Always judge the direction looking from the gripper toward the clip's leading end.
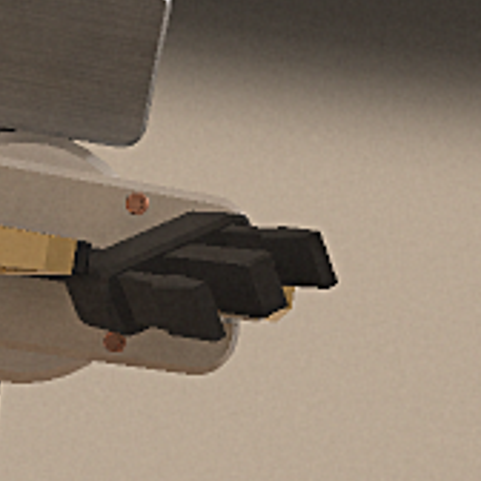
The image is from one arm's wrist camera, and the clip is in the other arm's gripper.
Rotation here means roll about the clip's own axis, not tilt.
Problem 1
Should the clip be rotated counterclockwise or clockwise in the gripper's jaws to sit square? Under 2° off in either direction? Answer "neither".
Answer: Counterclockwise
